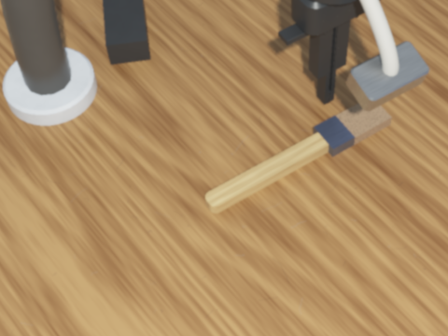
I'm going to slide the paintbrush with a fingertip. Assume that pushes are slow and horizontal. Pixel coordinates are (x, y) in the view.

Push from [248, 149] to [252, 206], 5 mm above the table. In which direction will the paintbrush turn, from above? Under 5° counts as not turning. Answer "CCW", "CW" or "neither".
CCW
